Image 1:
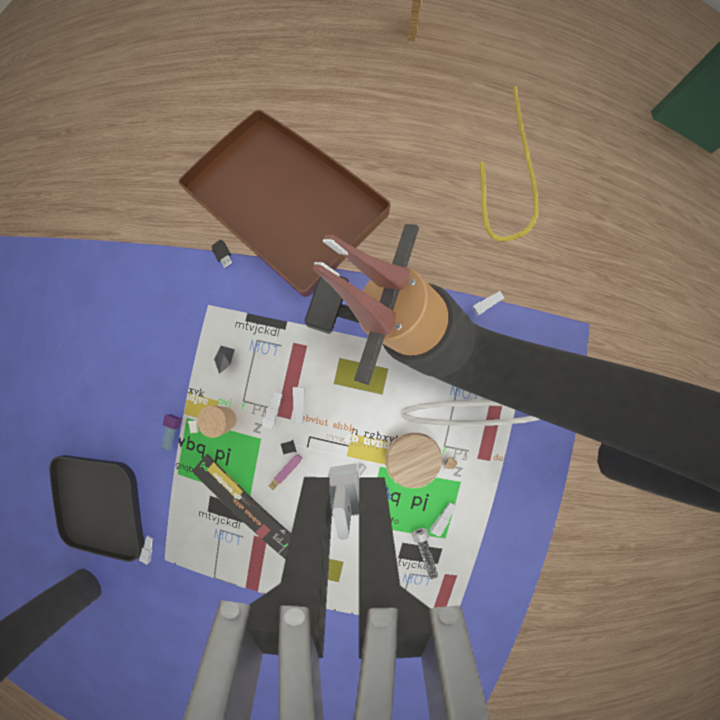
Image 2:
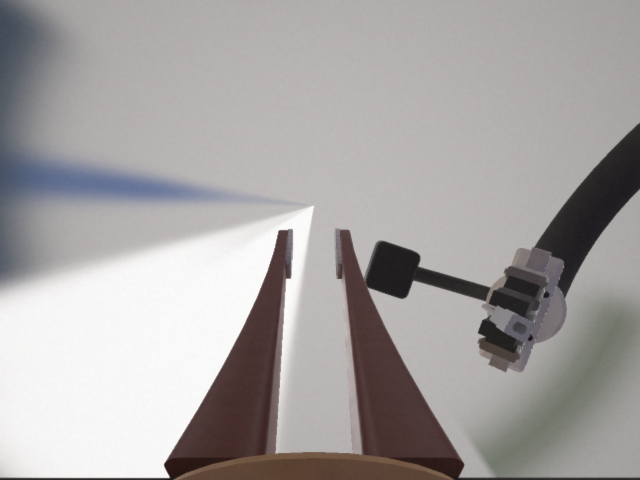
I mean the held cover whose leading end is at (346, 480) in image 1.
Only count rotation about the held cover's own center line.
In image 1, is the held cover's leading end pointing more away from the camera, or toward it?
Away
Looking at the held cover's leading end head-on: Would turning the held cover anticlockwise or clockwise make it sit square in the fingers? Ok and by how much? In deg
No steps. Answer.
9 degrees anticlockwise
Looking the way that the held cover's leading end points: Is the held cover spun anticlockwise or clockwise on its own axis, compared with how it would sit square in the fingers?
Anticlockwise
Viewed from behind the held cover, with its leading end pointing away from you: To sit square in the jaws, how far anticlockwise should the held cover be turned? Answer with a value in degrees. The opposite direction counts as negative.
-9
